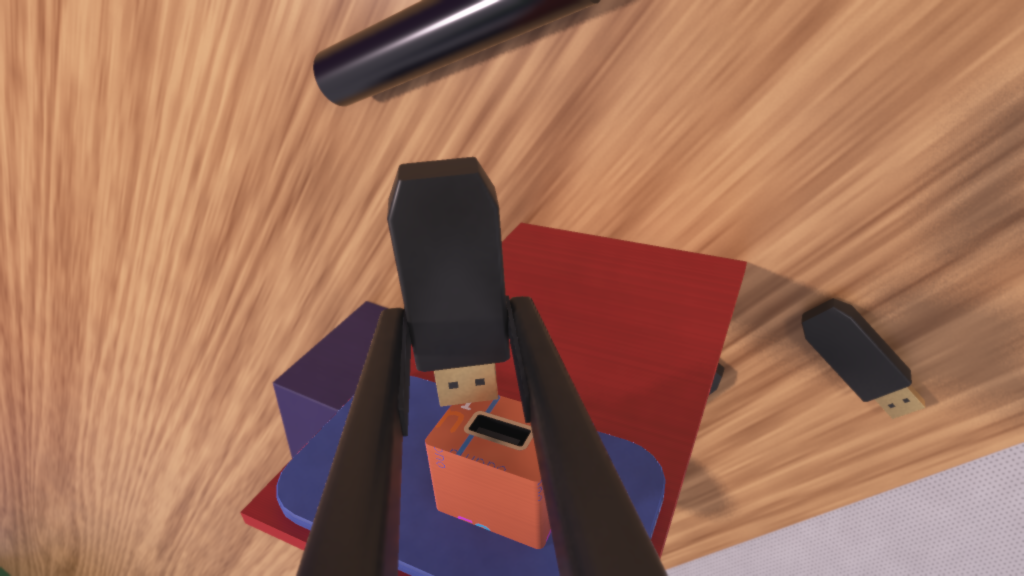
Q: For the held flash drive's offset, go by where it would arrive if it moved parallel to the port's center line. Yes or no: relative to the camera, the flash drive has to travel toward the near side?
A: Yes
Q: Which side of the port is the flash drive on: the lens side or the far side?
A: the far side
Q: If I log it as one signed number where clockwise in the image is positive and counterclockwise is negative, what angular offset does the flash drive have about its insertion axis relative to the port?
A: -32°
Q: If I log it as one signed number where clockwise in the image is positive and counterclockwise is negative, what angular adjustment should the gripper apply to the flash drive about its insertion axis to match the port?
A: 32°
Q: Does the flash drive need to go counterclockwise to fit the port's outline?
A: No
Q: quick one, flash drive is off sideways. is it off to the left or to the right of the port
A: to the left
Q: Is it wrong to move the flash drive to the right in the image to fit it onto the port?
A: No
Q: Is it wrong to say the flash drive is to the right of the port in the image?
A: Yes
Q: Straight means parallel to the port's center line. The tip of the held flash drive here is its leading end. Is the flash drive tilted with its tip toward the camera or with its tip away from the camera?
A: It's tilted 3° with its tip away from the camera.
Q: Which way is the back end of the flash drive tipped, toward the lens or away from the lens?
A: Toward the lens
